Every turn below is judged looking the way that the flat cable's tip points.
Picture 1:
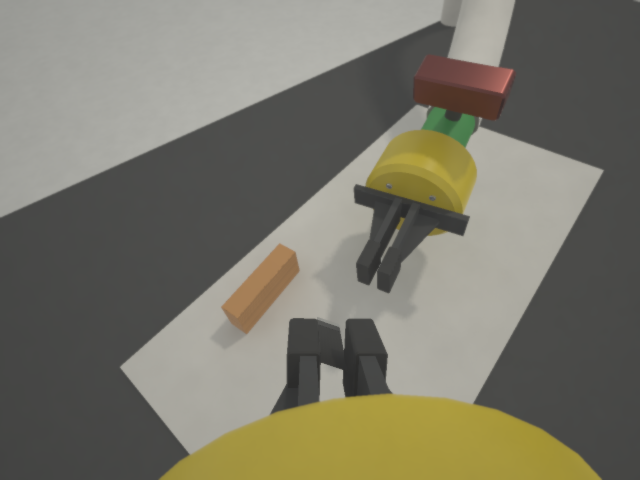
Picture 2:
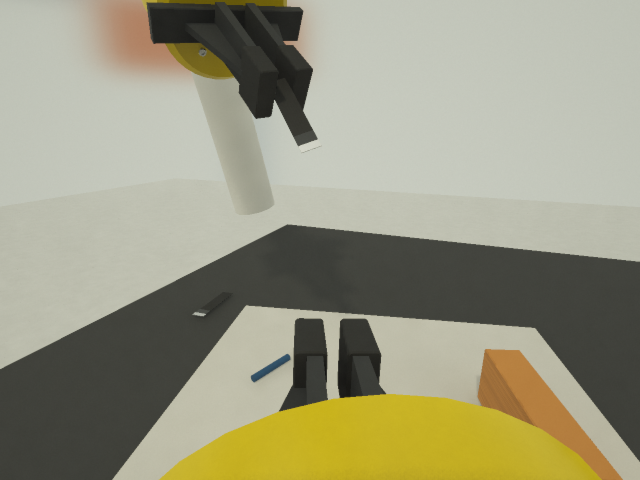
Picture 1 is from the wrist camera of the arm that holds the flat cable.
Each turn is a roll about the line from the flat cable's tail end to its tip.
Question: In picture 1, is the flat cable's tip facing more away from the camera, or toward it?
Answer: away
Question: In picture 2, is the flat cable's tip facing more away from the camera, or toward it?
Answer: toward
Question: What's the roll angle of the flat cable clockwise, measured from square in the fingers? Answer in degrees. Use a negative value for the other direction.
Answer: 18
